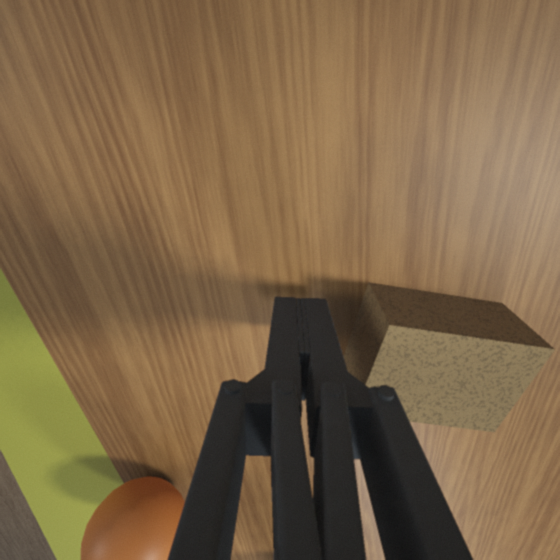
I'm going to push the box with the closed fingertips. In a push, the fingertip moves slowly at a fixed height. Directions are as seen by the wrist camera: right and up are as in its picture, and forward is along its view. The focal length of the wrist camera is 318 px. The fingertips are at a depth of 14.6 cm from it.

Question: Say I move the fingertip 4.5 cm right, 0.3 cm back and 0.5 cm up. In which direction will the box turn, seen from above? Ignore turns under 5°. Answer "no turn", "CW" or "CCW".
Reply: CW
